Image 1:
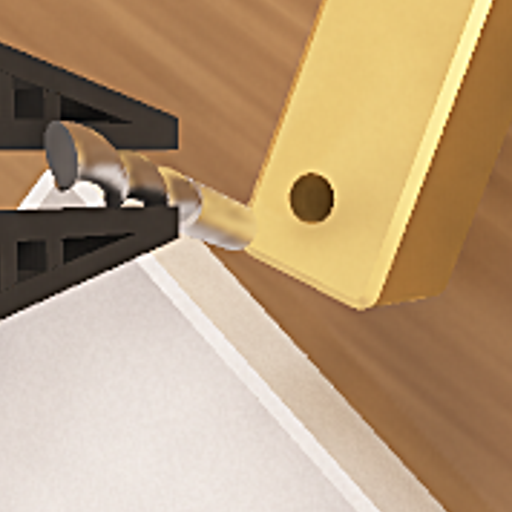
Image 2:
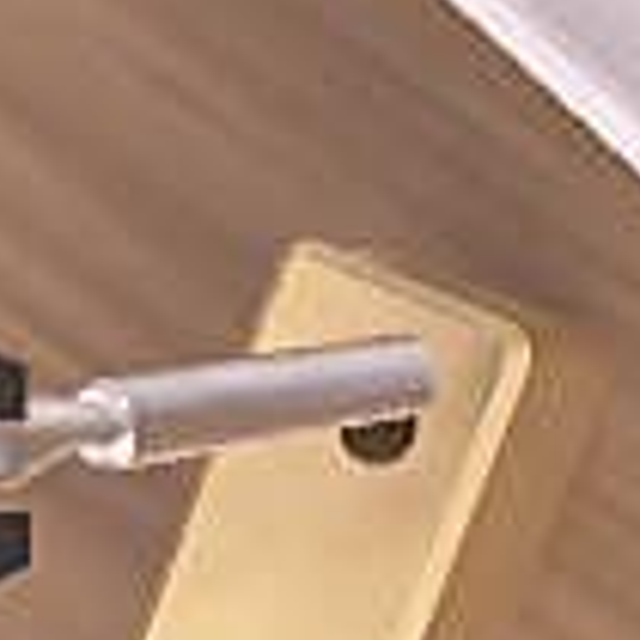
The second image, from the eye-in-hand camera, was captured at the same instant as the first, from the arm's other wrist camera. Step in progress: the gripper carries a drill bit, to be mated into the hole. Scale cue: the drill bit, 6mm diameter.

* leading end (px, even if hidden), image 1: (235, 227)
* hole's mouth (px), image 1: (311, 198)
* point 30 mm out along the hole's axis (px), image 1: (186, 203)
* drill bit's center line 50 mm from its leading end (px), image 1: (128, 182)
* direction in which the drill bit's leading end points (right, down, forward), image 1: [0.13, 0.09, 0.99]
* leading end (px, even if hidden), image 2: (410, 373)
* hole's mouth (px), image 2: (377, 423)
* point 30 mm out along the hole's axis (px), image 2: (213, 419)
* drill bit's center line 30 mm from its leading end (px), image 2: (114, 422)
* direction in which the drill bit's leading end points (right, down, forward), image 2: [0.66, -0.15, 0.74]
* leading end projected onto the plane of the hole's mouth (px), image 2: (452, 376)
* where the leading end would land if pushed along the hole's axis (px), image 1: (271, 224)
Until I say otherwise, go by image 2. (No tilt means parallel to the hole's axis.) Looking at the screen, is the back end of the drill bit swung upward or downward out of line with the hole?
downward
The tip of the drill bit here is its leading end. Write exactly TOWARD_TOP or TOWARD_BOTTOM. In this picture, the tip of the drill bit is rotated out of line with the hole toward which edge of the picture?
TOWARD_TOP
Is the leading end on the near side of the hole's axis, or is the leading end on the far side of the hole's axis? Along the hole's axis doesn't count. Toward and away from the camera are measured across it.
near side
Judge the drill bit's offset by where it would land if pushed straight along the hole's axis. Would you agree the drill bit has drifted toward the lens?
Yes
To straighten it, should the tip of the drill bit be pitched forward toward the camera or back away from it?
The tip should be pitched back away from the camera.
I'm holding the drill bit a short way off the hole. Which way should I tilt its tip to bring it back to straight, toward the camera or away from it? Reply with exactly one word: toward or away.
away
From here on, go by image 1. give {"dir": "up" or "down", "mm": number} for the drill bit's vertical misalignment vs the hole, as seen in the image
{"dir": "down", "mm": 3.1}
